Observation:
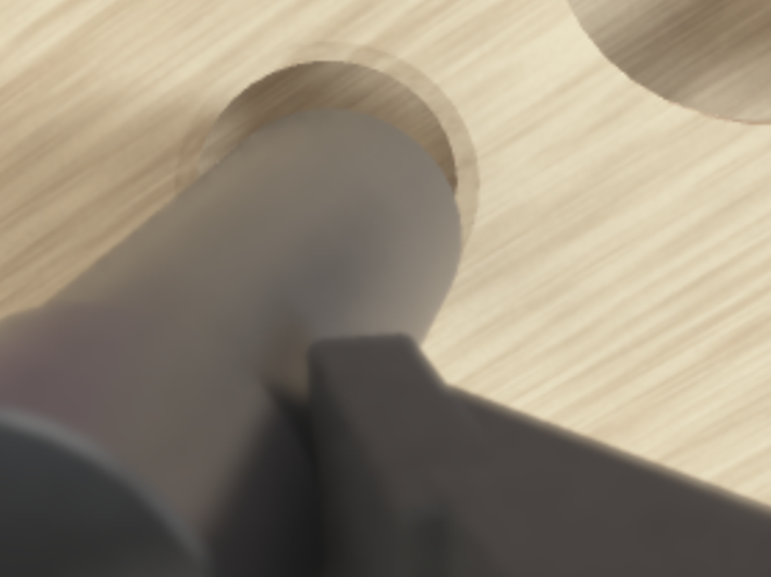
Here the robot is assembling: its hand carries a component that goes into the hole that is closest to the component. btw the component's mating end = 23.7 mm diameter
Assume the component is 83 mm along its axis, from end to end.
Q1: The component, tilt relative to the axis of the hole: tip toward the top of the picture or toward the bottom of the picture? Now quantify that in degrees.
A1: Up, 1°
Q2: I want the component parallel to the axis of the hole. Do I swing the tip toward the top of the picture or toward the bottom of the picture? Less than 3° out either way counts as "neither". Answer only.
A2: neither
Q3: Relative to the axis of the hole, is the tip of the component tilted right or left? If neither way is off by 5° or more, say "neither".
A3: Right
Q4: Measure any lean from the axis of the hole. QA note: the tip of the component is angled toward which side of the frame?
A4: Right
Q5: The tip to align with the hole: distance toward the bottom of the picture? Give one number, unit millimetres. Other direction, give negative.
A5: -1.7
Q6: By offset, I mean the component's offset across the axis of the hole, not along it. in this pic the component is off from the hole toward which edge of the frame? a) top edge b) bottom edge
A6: b
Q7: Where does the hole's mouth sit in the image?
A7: (324, 190)
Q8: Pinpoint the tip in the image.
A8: (330, 234)
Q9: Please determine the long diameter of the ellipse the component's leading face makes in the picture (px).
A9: 258 px
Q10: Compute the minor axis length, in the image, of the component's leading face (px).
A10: 242 px
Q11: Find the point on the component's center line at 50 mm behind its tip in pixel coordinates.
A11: (178, 422)
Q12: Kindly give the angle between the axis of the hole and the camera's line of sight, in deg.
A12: 13°
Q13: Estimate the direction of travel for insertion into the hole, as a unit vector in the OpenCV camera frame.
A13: [0.17, -0.27, 0.95]
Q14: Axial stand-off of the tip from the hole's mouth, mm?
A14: Unclear when looking along the axis: roughly 0 to 13 mm. A look from the side would settle it.
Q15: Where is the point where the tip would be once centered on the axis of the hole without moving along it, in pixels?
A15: (326, 216)
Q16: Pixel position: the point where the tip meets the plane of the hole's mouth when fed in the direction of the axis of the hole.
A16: (328, 207)
